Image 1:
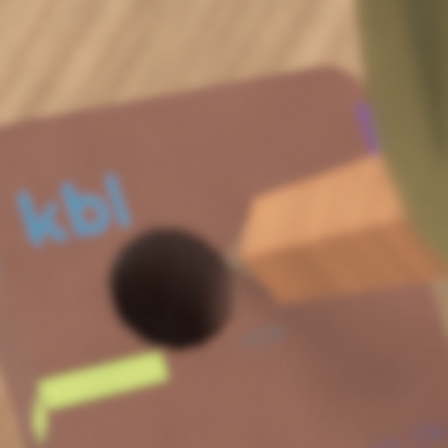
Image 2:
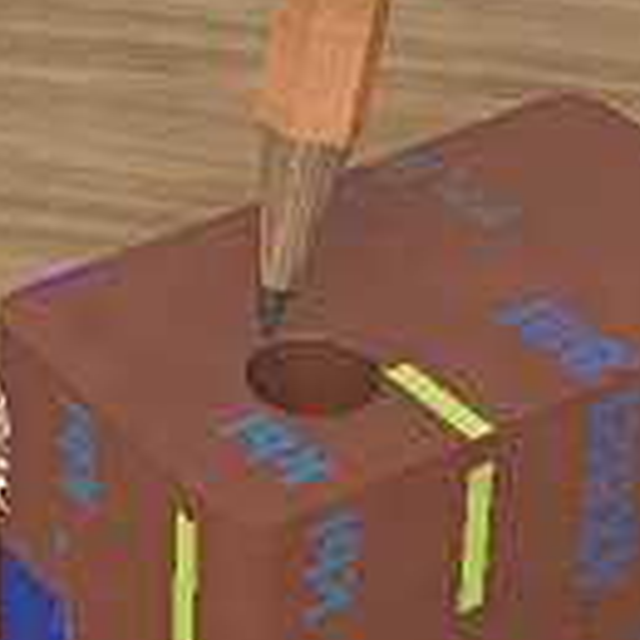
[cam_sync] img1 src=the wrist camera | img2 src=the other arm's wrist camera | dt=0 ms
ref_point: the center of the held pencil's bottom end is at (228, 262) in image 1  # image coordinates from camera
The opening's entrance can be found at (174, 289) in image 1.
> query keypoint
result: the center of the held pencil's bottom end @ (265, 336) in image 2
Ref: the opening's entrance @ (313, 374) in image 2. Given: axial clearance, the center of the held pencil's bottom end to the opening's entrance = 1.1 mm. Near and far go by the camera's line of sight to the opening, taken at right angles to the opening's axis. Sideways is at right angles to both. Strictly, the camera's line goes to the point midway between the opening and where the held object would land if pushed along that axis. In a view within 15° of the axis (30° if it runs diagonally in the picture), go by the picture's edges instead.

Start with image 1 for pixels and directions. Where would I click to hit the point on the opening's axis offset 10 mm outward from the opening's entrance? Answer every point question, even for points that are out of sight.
(186, 258)

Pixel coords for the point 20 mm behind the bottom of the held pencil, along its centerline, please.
(292, 246)

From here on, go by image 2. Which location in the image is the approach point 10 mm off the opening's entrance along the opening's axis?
(317, 279)

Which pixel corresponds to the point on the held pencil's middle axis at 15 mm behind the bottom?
(297, 183)

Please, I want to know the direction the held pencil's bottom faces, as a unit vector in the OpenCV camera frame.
[-0.18, 0.97, 0.16]

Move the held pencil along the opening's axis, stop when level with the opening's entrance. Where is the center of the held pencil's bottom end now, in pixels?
(264, 346)

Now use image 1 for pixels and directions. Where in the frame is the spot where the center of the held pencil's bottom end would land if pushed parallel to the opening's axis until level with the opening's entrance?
(227, 266)

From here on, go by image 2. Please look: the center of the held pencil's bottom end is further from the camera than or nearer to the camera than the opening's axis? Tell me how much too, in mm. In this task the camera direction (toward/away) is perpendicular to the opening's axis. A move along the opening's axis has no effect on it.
4 mm further

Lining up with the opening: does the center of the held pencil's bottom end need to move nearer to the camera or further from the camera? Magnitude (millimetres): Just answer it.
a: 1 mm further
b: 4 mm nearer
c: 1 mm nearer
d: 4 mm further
b

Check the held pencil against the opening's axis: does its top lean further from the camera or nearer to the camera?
further

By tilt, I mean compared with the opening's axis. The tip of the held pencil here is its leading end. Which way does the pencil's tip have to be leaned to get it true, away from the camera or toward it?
Away

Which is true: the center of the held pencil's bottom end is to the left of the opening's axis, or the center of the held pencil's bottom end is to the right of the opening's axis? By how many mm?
5 mm left

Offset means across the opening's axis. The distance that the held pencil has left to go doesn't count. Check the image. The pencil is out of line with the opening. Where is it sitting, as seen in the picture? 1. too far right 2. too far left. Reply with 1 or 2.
2

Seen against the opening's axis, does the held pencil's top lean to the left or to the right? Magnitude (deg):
9° right

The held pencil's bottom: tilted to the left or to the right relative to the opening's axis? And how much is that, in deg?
9° left
